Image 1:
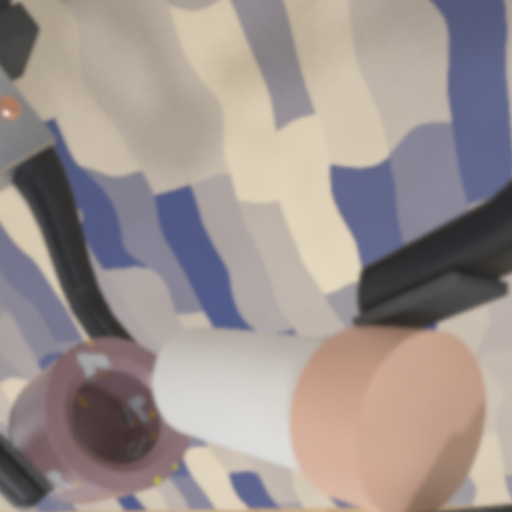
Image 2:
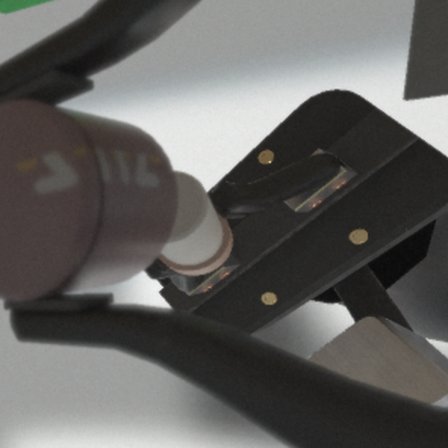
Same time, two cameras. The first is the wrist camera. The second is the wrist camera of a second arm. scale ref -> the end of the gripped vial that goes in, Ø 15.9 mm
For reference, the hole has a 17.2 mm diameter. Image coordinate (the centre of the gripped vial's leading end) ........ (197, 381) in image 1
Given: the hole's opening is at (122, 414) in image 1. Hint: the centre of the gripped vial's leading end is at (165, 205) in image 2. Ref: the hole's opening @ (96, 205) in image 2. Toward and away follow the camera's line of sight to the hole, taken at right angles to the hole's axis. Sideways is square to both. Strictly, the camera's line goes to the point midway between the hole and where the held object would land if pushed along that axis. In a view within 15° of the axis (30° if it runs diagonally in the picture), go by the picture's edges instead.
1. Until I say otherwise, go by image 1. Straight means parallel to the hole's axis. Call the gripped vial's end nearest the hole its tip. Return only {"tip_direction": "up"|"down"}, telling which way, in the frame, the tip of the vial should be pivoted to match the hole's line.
{"tip_direction": "down"}
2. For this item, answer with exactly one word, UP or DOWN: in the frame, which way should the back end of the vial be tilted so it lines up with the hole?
UP
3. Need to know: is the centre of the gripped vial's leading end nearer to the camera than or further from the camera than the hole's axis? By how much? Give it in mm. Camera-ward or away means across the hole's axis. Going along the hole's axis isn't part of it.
Further, 0.4 mm
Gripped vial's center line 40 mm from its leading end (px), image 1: (391, 422)
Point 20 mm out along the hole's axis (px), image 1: (172, 390)
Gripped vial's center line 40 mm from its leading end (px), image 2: (191, 239)
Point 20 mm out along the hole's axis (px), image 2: (151, 206)
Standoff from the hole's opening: 27.1 mm
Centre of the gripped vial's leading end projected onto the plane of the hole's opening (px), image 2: (93, 204)
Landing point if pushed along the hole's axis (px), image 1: (125, 416)
